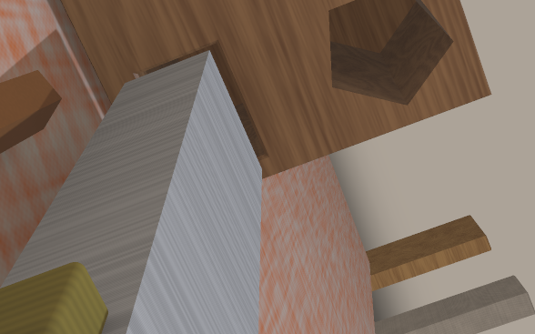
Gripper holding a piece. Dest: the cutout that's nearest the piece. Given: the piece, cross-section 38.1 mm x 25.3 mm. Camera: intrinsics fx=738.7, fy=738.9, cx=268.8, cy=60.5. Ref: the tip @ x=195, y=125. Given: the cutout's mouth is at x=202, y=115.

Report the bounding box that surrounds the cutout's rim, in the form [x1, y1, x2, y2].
[137, 43, 265, 183]
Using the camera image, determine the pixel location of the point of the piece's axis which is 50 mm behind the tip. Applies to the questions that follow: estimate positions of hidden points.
x=172, y=209
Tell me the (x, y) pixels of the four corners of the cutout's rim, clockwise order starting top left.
x=137, y=74, x=216, y=43, x=265, y=155, x=188, y=183
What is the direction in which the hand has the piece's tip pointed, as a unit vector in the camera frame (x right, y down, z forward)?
[0.00, -0.28, 0.96]
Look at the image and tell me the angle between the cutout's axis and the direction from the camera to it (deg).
21°
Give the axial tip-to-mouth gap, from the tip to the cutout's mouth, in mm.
15.6 mm
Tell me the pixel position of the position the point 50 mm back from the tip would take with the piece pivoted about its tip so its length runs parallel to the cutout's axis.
x=172, y=209
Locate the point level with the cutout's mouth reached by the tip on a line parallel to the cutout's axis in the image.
x=200, y=106
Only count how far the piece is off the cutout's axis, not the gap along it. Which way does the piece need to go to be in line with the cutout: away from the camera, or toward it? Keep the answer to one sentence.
It needs to go away from the camera.
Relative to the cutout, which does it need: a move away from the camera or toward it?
away
